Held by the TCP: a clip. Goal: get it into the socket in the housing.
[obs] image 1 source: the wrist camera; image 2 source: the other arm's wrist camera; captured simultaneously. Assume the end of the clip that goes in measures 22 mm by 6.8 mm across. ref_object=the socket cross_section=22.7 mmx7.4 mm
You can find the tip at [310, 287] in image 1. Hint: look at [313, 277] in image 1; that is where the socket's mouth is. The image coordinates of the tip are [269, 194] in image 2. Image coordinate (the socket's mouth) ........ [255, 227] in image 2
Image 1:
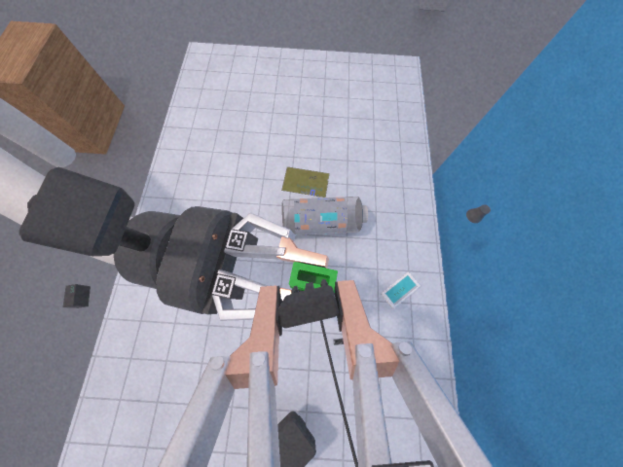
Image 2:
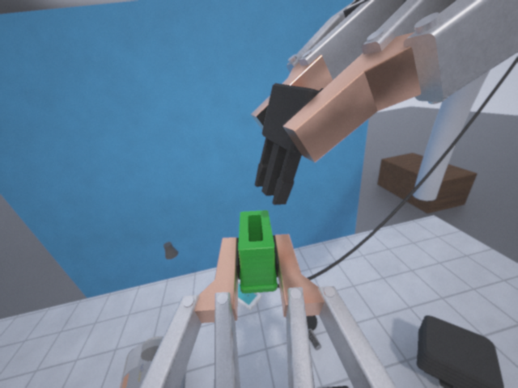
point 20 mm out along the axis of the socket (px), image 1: [313, 275]
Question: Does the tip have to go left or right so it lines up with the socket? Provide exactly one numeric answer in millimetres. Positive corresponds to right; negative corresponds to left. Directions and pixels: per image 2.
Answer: -8
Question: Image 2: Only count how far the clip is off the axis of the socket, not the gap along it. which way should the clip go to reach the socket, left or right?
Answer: left
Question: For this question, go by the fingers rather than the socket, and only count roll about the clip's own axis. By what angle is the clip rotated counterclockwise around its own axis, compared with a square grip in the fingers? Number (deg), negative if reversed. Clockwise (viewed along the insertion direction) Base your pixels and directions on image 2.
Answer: +10
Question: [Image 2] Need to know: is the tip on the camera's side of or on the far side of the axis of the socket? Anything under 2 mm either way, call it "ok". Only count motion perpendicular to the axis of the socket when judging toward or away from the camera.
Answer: ok
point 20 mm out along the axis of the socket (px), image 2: [253, 193]
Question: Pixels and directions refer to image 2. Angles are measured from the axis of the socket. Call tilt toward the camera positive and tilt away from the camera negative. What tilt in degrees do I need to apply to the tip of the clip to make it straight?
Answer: -2°
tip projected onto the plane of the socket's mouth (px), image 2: [269, 226]
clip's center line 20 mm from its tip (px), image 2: [280, 154]
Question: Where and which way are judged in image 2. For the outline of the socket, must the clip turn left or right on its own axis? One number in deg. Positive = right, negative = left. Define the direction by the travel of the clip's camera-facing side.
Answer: -25
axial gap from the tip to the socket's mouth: 19 mm
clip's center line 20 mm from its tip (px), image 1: [309, 296]
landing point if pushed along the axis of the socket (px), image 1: [310, 288]
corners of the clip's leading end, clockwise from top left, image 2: [254, 185], [265, 184], [286, 204], [274, 205]
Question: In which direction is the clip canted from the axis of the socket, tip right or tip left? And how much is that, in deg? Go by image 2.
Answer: 15 degrees left
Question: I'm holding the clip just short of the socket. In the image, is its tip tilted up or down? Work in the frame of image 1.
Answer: Up
